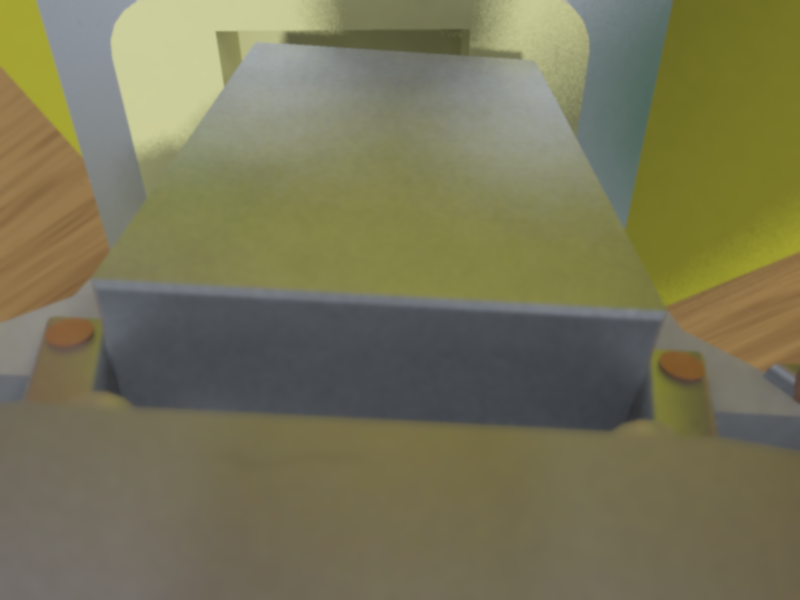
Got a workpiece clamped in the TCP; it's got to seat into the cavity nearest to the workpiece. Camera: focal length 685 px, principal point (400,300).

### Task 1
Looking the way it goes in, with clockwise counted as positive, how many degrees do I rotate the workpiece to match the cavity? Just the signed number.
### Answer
-3.9
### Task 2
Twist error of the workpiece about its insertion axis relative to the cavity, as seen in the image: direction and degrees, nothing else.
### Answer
clockwise 3.9°
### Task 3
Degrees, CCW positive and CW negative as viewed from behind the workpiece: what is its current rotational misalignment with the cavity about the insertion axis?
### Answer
-3.9°
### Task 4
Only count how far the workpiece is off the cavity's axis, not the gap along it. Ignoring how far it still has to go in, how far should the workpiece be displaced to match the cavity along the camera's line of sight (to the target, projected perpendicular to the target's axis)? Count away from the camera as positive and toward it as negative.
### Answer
+2.7 mm
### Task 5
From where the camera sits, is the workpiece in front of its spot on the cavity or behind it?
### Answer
in front
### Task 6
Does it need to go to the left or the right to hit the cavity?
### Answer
left
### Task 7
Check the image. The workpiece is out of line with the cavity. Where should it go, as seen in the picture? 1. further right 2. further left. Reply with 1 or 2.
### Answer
2
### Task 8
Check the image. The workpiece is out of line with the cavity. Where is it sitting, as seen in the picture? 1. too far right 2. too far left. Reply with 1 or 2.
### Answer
1
